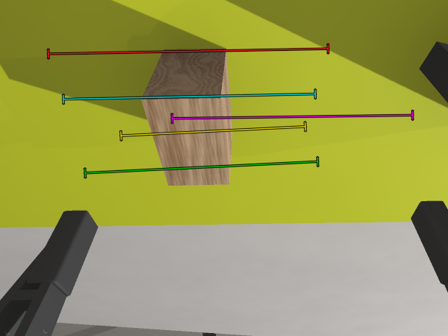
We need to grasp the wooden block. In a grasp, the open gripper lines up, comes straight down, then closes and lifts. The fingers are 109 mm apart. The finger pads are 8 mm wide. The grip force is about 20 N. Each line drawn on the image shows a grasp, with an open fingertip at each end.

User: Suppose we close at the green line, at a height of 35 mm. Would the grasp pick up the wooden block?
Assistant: Yes
